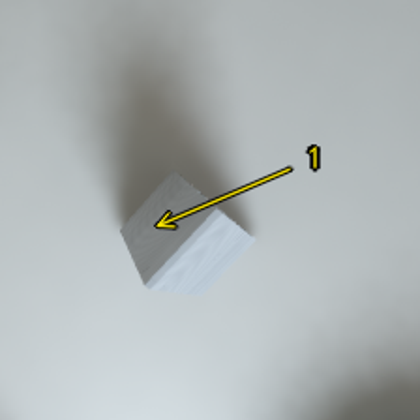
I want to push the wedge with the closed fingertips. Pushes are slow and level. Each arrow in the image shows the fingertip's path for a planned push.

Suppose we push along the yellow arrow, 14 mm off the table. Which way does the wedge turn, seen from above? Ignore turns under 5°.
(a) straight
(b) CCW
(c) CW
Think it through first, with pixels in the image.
The push goes from [290, 169] to [158, 225].
In the image, it goes mostly left.
The center of mass is at [187, 239].
The push's line passes above the center of mass.
Pushing left, above the center of mass, turns it counterclockwise.
Answer: b
